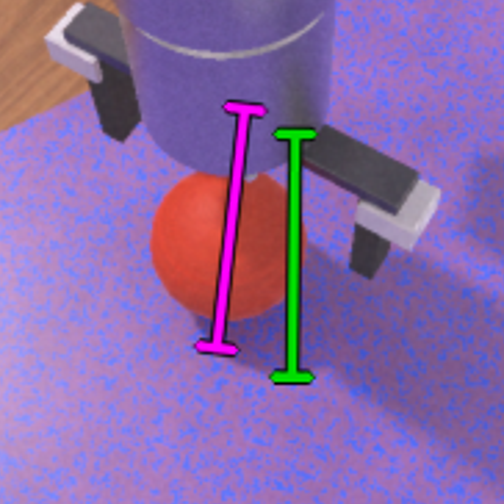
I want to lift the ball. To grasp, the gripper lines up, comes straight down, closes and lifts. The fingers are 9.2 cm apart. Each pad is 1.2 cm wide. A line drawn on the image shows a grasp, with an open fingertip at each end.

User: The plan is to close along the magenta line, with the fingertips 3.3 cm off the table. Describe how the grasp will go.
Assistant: It's held firmly, and lifts cleanly.
